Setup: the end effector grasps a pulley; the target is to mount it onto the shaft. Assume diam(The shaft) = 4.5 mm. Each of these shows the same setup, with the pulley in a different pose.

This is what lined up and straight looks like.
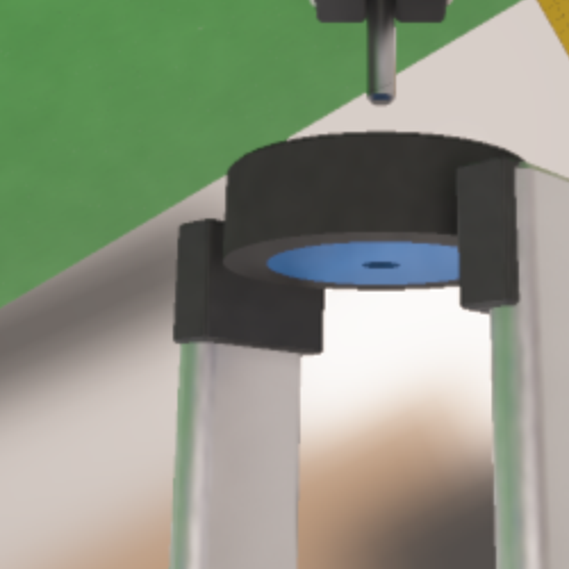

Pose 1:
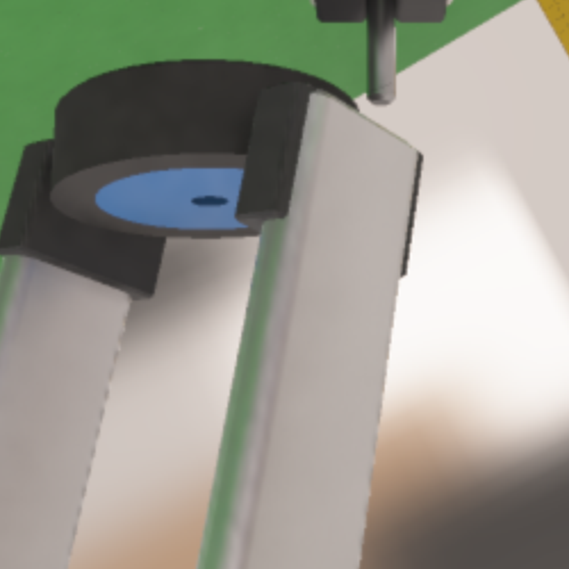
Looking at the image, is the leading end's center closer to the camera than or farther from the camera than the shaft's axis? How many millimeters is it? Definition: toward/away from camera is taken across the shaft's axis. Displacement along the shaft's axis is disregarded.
farther, 3 mm
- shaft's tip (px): (380, 102)

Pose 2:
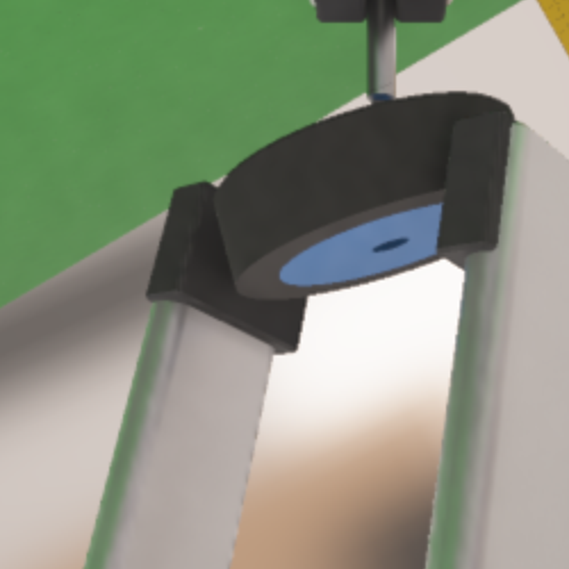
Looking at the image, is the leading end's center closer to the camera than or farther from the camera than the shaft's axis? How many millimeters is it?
closer, 3 mm
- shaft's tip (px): (380, 102)

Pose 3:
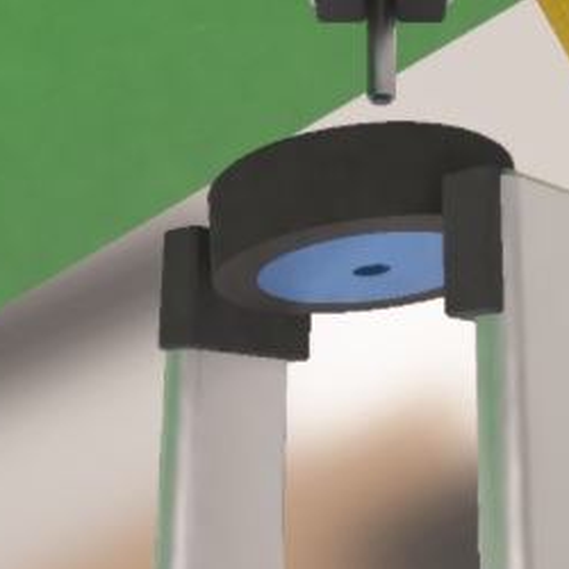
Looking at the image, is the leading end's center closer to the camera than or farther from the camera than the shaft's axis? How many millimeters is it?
farther, 1 mm
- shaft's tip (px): (380, 102)
